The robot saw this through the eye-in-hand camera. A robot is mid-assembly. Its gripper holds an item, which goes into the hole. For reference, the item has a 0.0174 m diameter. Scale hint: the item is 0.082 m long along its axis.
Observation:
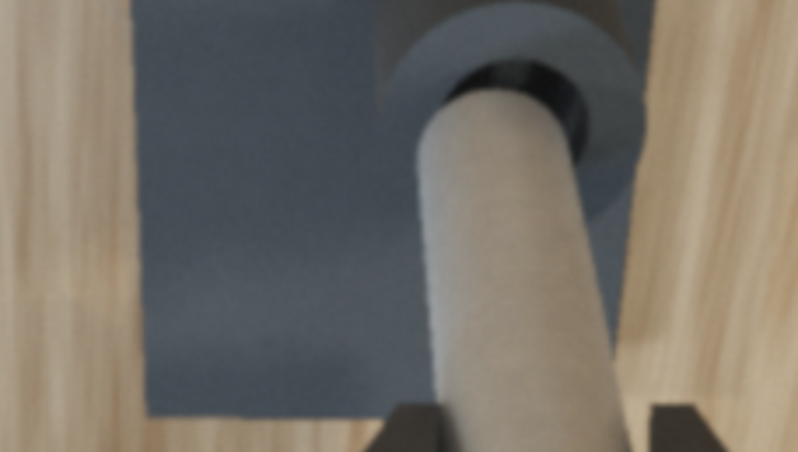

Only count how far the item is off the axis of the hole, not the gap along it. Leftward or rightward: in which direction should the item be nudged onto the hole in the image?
Rightward
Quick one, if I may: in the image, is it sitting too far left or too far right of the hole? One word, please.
left
